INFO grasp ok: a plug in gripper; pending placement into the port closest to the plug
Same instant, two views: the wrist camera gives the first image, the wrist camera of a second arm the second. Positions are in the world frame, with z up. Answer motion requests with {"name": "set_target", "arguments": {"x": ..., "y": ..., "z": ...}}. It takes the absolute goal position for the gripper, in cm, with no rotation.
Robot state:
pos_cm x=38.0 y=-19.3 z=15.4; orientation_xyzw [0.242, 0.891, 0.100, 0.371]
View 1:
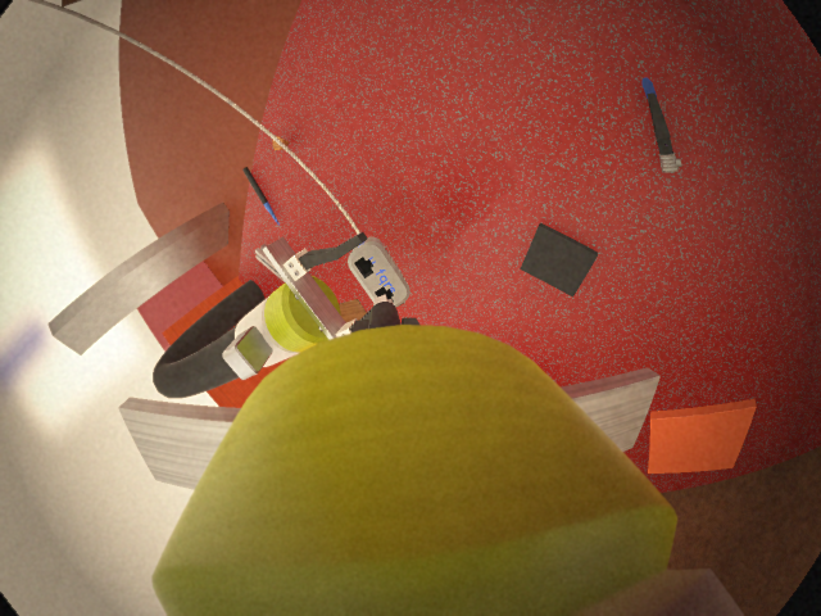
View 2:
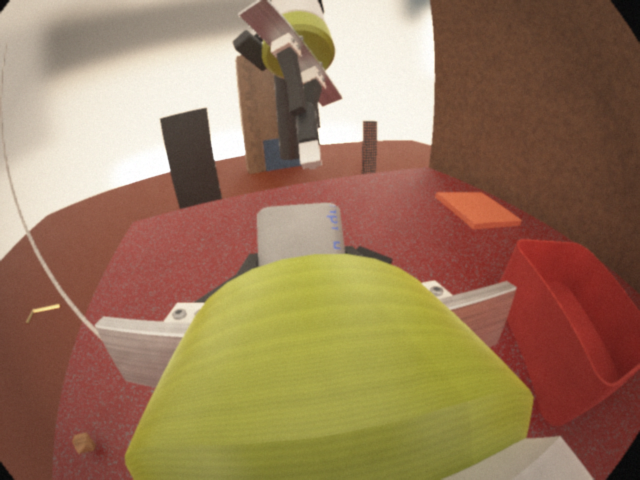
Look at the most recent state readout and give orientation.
[0.242, 0.891, 0.100, 0.371]
